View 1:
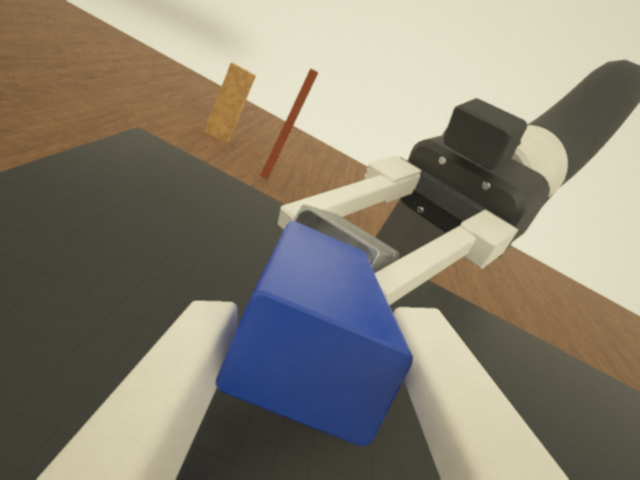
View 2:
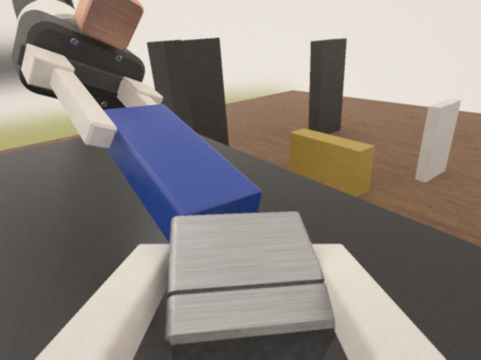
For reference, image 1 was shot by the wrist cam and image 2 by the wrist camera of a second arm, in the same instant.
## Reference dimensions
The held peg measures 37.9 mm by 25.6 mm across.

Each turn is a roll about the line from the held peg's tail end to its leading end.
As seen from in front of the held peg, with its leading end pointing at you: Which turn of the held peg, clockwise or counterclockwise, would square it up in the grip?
Clockwise

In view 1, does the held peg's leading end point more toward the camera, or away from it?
Away
